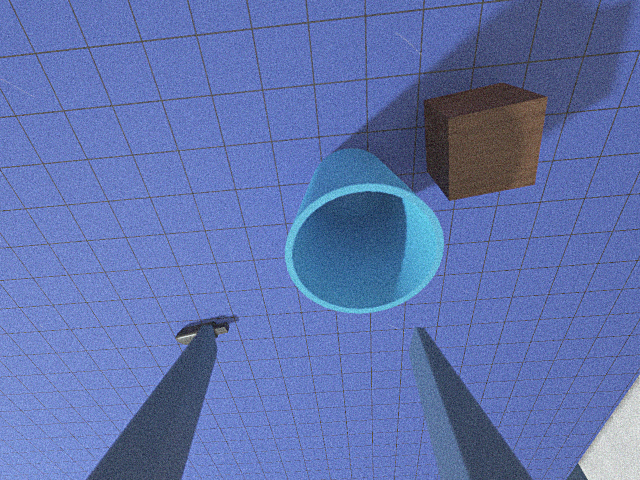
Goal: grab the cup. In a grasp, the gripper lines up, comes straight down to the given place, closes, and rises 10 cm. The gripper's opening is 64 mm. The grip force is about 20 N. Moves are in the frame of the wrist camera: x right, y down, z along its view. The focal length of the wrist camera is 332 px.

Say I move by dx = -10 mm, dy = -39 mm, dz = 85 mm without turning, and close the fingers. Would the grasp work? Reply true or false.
true

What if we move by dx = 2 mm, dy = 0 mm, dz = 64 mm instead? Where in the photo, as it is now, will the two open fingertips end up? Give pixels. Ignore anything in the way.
(258, 300) and (381, 302)

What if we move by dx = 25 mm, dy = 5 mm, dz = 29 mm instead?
(298, 327) and (452, 329)

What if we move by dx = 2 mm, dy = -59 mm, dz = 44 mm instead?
(250, 180) and (389, 182)
